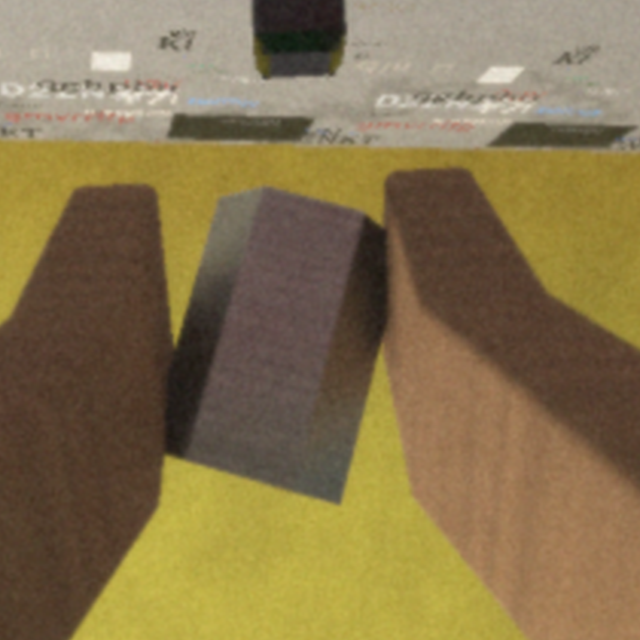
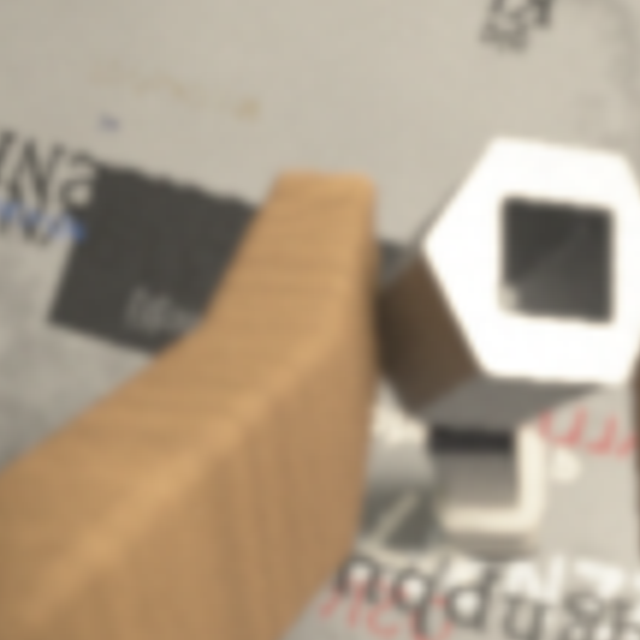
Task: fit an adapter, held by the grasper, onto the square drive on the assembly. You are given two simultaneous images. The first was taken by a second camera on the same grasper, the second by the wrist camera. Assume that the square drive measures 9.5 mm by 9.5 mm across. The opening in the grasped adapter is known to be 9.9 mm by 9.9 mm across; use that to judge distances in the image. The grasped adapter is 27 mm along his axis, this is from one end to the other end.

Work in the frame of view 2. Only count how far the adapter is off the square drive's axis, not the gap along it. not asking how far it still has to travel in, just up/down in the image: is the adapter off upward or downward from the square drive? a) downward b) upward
b

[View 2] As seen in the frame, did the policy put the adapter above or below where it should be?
Above

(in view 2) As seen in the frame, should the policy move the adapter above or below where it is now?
Below

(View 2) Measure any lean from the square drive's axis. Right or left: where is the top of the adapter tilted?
right
